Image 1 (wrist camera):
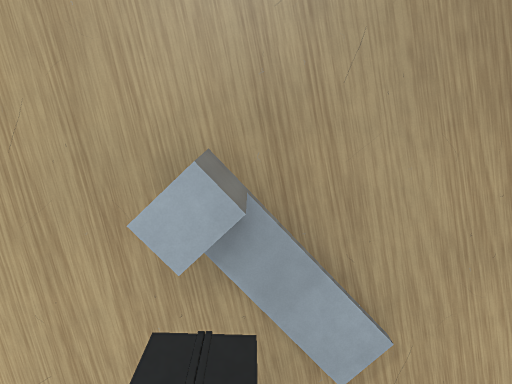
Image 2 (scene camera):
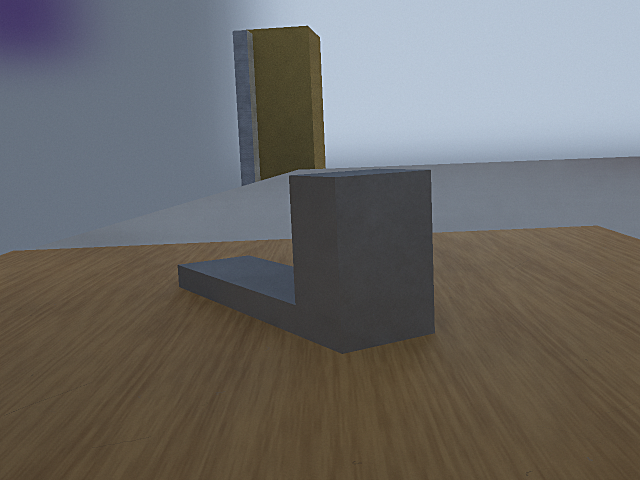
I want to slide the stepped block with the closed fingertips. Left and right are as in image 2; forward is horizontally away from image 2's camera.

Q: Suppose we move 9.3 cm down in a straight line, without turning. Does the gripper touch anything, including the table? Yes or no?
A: Yes
